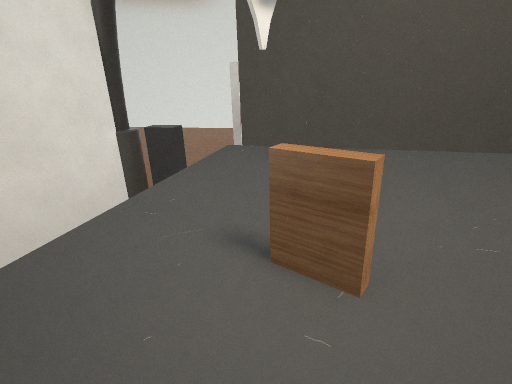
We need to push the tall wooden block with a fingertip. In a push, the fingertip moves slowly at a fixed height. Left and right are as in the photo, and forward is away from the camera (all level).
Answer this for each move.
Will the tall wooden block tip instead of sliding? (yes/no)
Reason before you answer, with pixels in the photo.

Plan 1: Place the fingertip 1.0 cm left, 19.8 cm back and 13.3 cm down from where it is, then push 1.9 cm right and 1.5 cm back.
Center of mass: (319, 216)
Path: (258, 217) to (285, 225)
The push is 2.4 cm up, and the edge of the base is 3.3 cm past the center of mass.
Tipping takes table friction over about 1.4, and most tables have less.
Answer: no
